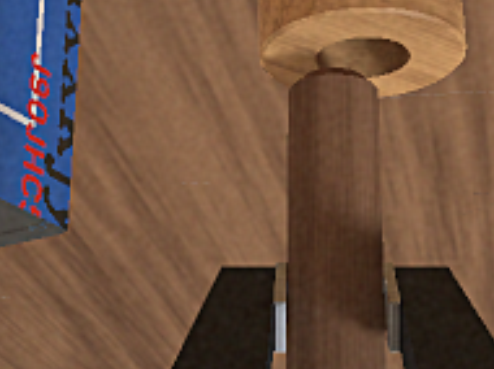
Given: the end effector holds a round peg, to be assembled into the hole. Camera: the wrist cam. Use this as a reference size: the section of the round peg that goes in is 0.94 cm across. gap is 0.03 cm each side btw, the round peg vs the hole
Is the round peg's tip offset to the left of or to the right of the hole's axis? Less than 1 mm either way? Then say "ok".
left
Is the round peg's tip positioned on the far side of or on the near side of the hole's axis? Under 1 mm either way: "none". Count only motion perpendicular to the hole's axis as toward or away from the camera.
none
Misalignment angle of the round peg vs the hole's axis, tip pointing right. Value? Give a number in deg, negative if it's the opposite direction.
2
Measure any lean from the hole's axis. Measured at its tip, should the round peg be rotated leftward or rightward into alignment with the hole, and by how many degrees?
Leftward, 2°
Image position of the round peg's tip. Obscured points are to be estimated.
(333, 80)
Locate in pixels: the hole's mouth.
(362, 58)
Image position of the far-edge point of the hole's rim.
(363, 77)
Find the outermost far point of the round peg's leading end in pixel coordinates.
(334, 93)
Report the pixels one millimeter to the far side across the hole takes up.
4.1
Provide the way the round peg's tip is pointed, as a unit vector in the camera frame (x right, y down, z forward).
[0.00, -0.85, 0.53]
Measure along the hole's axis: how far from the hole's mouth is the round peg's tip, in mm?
2.4 mm
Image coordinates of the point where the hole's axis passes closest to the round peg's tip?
(364, 78)
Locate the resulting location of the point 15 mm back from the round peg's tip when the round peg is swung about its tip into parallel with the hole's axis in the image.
(339, 220)
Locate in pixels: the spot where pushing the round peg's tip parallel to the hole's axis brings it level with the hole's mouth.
(332, 60)
